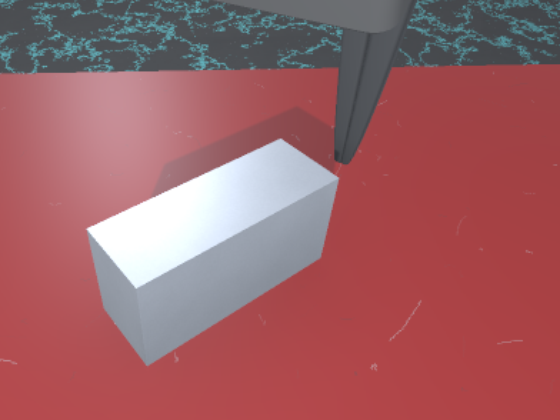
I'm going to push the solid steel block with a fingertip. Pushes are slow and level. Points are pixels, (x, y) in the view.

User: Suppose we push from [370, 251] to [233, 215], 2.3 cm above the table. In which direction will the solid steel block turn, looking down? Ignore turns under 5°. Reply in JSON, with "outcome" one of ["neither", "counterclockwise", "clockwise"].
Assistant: {"outcome": "counterclockwise"}
